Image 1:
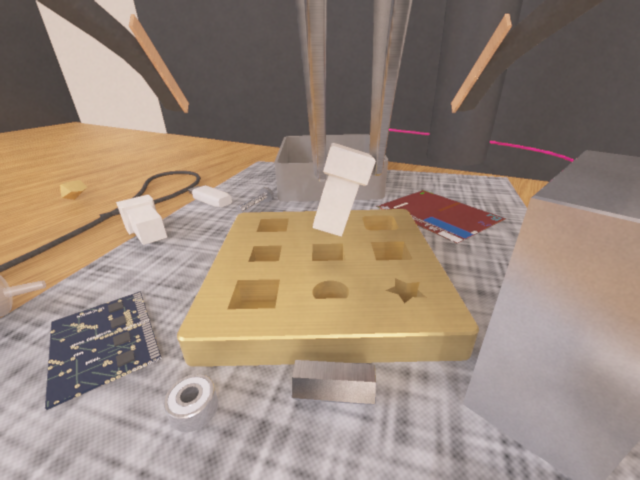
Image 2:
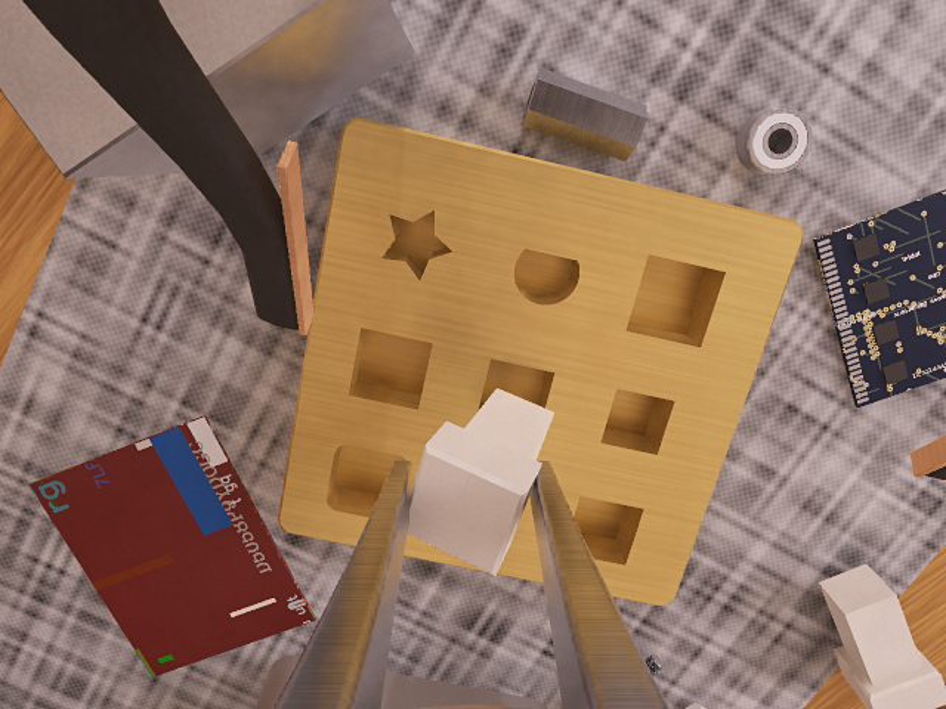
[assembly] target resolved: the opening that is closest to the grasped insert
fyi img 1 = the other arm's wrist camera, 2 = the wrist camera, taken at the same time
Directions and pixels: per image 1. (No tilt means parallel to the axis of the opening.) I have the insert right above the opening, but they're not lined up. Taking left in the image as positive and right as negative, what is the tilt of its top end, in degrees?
-18°
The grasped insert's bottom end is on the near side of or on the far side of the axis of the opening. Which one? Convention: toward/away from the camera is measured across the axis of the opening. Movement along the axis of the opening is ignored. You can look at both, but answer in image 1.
Far side
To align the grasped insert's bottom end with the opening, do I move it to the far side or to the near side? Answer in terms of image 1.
Near side
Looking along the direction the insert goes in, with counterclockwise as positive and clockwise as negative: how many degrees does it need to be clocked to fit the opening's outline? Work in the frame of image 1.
5°
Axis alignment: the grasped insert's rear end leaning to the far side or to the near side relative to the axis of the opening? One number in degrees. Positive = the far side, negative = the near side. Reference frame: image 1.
+8
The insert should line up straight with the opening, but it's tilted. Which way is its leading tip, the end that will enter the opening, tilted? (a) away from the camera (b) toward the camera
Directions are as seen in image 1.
b
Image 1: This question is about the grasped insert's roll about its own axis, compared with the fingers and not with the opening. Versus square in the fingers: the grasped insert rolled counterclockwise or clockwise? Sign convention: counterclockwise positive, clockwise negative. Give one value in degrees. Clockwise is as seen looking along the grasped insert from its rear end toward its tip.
-17
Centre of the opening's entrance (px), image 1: [328, 251]
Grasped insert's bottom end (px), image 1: [327, 227]
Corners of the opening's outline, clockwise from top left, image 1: [312, 244], [343, 243], [345, 260], [312, 261]
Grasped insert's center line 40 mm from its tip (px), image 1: [349, 160]
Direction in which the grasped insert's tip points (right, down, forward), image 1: [-0.29, 0.89, 0.36]
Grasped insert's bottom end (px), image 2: [516, 425]
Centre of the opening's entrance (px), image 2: [515, 396]
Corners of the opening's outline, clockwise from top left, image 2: [490, 358], [554, 372], [538, 432], [476, 419]
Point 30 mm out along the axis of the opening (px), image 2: [522, 436]
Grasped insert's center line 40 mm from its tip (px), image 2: [468, 500]
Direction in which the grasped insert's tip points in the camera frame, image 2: [0.33, -0.31, 0.89]
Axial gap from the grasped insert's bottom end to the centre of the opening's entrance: 15.0 mm
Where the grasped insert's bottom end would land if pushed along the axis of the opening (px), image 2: [512, 406]
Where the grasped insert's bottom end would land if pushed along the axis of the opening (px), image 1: [327, 249]
